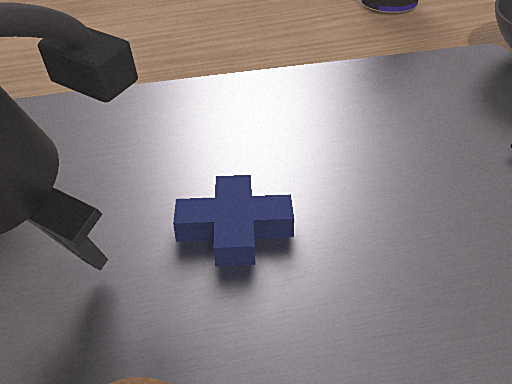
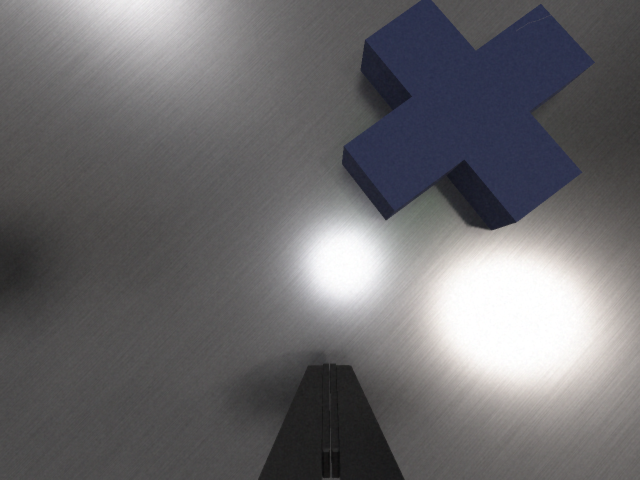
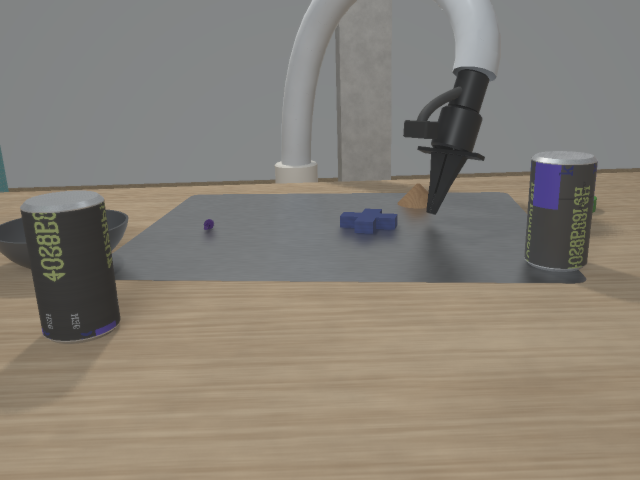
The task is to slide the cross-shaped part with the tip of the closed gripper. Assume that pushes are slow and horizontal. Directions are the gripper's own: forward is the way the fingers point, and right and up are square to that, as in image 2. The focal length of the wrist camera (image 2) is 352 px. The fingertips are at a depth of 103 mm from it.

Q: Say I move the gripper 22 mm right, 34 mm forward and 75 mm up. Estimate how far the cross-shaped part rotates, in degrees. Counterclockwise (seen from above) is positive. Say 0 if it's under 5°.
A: -26
